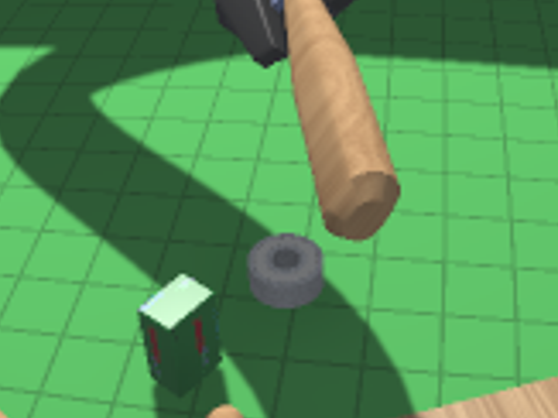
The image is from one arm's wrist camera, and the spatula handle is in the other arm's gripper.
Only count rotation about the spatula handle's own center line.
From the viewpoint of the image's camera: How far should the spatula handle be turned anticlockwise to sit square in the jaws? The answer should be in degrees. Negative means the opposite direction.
-16
